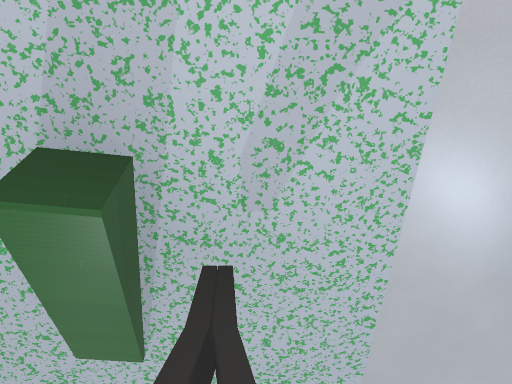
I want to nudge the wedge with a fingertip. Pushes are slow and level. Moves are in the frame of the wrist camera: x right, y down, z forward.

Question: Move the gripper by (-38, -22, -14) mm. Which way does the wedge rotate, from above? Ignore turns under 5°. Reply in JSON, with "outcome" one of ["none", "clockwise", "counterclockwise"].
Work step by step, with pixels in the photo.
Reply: The push goes from (219, 289) to (65, 217).
In the photo, it goes mostly left.
The center of mass is at (87, 263). Projected to the push's height, it's at (78, 279).
The push's line passes above the center of mass.
Pushing left, above the center of mass, turns it counterclockwise.
Answer: {"outcome": "counterclockwise"}
